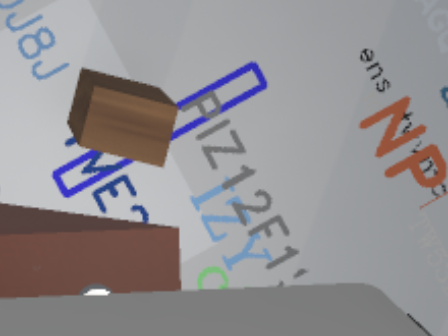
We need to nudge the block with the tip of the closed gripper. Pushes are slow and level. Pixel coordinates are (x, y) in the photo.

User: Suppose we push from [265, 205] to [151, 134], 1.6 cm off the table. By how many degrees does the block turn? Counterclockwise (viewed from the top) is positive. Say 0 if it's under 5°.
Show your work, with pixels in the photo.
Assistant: In the photo, it goes mostly left.
The center of mass is at [120, 115].
The push's line passes through the center of mass.
Pushing left, through the center of mass, slides it with almost no turn.
Answer: 0
